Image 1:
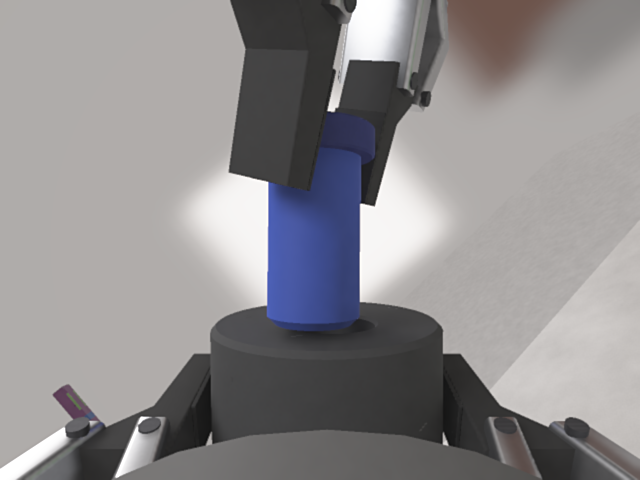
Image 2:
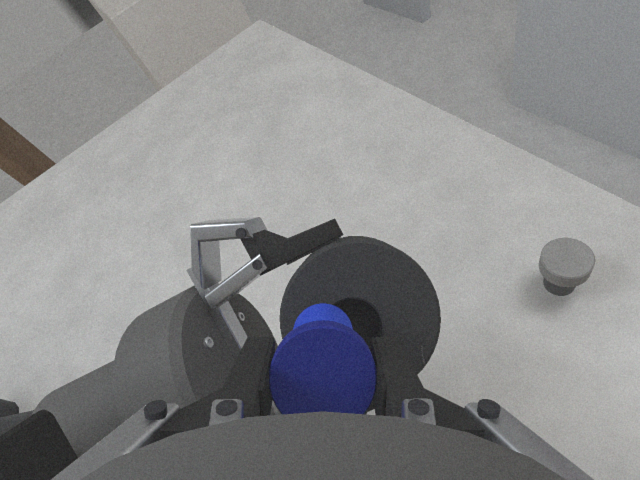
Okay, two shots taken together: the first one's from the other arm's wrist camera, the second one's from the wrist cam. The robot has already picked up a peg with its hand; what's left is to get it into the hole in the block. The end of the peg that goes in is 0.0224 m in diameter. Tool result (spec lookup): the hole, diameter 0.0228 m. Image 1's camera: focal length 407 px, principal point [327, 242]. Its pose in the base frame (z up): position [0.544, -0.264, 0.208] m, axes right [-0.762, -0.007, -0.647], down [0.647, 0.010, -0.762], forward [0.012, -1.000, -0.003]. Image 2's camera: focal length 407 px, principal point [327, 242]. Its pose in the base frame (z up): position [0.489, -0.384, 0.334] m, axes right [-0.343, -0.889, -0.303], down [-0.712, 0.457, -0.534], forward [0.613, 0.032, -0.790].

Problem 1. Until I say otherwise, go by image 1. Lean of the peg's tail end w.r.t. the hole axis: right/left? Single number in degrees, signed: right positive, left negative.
1
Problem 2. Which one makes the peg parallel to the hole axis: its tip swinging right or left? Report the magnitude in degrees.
1° right
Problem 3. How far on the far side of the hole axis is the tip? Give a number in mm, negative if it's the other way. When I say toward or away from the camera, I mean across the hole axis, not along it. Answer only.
-10.3
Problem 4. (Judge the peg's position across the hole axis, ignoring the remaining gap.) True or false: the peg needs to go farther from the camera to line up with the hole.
True
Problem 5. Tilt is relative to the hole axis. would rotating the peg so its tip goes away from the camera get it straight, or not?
yes
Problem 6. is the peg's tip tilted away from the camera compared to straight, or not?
no
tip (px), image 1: [313, 323]
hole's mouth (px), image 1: [332, 322]
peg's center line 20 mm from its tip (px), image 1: [314, 240]
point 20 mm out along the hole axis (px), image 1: [331, 247]
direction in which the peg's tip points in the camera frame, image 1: [-0.01, 1.00, -0.01]
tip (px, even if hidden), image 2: [322, 331]
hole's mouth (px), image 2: [352, 328]
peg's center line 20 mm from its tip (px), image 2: [322, 348]
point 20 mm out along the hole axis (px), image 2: [354, 344]
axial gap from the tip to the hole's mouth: 2.2 mm
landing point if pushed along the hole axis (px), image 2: [323, 330]
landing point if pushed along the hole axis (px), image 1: [313, 332]
